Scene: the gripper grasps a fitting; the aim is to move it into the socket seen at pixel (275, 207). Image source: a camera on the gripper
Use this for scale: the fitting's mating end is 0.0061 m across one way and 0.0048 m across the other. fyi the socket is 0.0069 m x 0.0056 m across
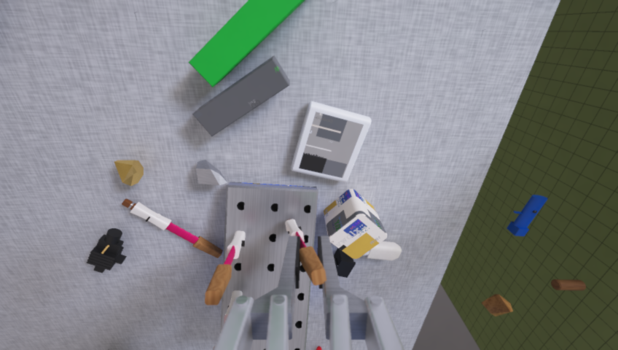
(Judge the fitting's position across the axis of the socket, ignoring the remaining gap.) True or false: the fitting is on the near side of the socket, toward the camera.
False
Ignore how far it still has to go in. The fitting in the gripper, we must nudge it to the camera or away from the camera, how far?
To the camera, 12.4 mm.
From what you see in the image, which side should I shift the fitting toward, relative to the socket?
The left
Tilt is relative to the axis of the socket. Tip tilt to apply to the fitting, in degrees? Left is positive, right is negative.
-6.6°
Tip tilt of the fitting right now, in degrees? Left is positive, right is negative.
+6.6°
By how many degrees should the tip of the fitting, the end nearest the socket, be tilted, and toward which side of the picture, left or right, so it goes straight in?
6.6° to the right
